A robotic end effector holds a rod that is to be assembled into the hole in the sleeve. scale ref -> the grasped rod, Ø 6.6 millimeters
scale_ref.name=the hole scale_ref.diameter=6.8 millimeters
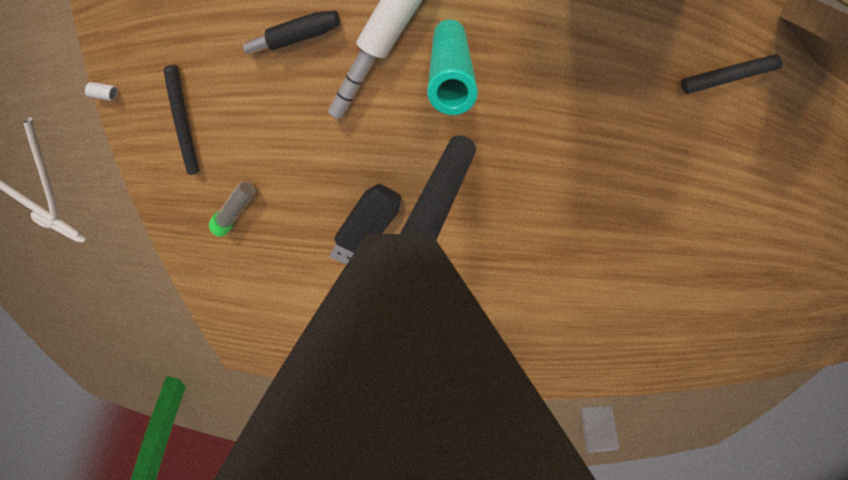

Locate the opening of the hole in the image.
(452, 93)
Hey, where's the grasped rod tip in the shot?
(463, 145)
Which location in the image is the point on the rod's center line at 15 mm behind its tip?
(441, 188)
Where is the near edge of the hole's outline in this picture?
(451, 79)
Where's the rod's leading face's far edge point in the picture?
(463, 154)
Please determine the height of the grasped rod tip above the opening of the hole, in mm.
2.2
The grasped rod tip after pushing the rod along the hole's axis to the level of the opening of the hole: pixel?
(462, 141)
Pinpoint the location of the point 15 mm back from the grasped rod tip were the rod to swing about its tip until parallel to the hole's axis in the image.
(465, 183)
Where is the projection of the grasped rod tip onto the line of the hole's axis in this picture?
(452, 97)
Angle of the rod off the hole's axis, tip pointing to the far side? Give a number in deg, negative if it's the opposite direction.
-7.0
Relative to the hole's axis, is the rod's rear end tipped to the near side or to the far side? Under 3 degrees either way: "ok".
Far side
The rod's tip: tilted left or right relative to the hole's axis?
Right
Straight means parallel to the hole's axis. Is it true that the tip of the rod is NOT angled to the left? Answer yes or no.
yes
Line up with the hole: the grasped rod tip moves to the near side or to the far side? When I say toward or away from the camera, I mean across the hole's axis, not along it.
Near side
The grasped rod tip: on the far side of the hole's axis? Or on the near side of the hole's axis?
Far side
